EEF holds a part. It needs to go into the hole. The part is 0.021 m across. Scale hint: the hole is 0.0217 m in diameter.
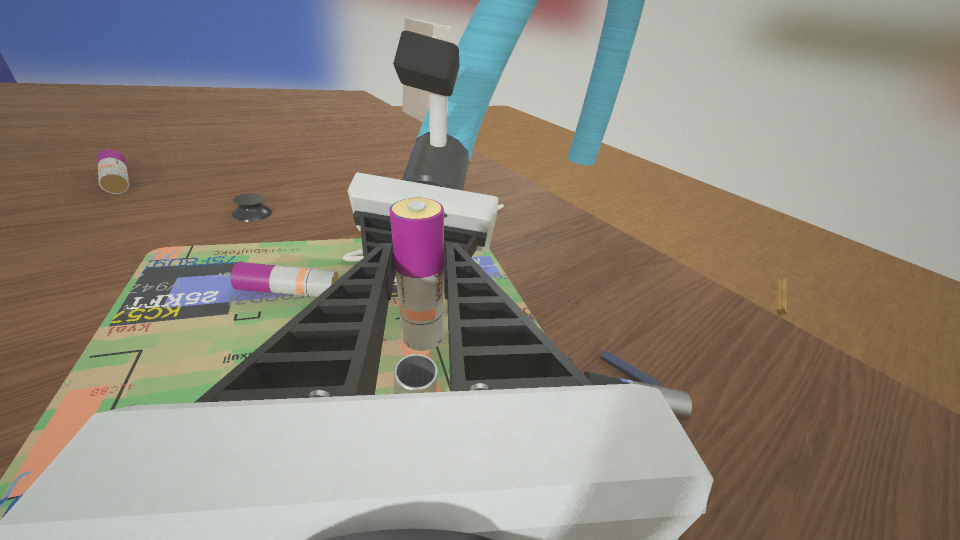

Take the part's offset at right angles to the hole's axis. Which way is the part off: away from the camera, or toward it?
toward

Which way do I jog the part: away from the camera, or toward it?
away

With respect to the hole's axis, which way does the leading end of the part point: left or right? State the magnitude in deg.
right, 6 deg

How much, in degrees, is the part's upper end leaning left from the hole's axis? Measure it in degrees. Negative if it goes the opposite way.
6
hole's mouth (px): (416, 370)
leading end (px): (423, 335)
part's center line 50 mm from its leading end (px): (418, 251)
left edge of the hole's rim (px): (396, 369)
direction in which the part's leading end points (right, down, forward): [-0.05, 0.82, 0.57]
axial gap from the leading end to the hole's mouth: 31 mm
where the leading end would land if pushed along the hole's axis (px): (419, 374)
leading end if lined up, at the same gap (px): (419, 332)
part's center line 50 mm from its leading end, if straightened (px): (430, 253)
